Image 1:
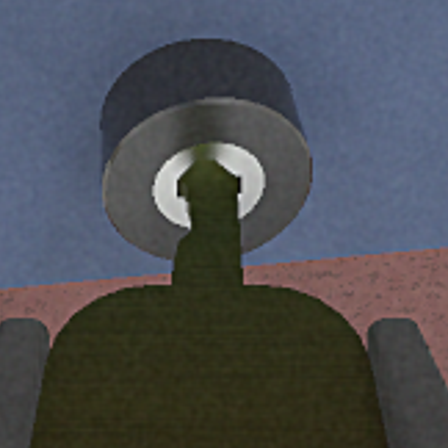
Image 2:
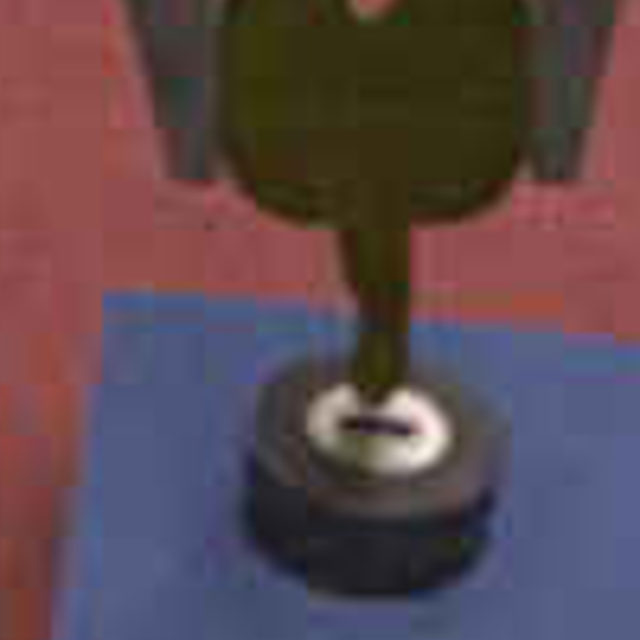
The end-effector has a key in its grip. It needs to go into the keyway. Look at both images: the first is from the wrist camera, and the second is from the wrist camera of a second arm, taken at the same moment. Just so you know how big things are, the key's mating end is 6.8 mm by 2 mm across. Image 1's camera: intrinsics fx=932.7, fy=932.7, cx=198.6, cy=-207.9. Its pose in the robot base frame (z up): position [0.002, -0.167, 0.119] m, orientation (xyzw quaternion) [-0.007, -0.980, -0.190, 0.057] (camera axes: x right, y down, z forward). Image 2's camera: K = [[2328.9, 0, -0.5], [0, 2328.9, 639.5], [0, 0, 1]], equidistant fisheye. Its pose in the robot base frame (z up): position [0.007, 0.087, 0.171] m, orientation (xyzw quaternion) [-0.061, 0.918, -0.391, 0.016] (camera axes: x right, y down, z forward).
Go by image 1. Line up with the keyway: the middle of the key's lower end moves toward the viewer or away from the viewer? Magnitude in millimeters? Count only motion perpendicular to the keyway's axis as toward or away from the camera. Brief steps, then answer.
Image 1: leading end at (205, 167), keyway at (209, 186)
Image 2: leading end at (373, 402), keyway at (378, 426)
Let g be the gap along the axis, d the offset away from image 1's camera, and s the offset to the right in image 1
s ≈ 0.0 mm
In image 1 it looks -2.0 mm out along the axis: 0.71 g + 0.7 d = -2.0
In image 2 it looks 2.3 mm out along the axis: 0.79 g - 0.6 d + 0.14 s = 2.3
Solving: g = 0.4 mm, d = -3.3 mm
Answer: away, 3.3 mm
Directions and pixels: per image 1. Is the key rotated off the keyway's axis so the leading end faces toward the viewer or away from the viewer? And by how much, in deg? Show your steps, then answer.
Leading end at (205, 167)
30 mm back along its center line: (208, 401)
If it were straight, that would be at (249, 434)
The difference has a component of 34.2 px toward the viewer
At about 8.04 px/mm, that's 34.2 / 8.04 = 4.3 mm
Its tail end leans asin(4.3 / 30) = 8° that way, so its leading end points away from the viewer
Answer: away, 8°
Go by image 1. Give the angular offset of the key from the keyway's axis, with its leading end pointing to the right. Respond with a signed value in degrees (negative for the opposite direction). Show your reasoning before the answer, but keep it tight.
Leading end at (205, 167)
30 mm back along its center line: (208, 401)
If it were straight, that would be at (249, 434)
The difference has a component of 35.2 px to the left
At about 12.12 px/mm, that's 35.2 / 12.12 = 2.9 mm
Its tail end leans asin(2.9 / 30) = 6° that way, so its leading end points to the right
Answer: 6
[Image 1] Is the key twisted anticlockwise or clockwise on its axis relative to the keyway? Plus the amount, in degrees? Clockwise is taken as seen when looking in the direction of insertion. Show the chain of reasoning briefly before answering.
Across its leading end, its midline runs from (196, 167) to (214, 167)
Matched to the keyway, that would run from (196, 167) to (214, 167)
So it's rolled about 0°
Answer: 0°
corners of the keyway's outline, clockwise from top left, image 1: (176, 180), (241, 174), (241, 192), (176, 198)
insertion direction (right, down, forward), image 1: [-0.12, -0.37, 0.92]
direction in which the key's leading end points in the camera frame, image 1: [0.00, -0.25, 0.97]
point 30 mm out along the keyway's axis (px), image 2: (419, 155)
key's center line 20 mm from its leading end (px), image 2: (374, 211)
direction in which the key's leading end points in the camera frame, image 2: [0.08, 0.81, 0.58]
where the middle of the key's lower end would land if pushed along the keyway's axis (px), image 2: (373, 405)
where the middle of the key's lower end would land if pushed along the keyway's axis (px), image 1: (205, 164)
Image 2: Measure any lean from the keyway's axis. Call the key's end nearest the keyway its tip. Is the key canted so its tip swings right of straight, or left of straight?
Right
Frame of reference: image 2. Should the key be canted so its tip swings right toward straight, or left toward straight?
Left
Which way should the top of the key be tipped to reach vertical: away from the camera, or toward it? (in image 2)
toward
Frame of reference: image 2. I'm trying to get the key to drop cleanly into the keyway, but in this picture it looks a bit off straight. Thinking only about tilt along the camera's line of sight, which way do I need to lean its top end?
Toward the camera
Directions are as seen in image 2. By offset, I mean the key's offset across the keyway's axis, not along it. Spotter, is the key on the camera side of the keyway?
No
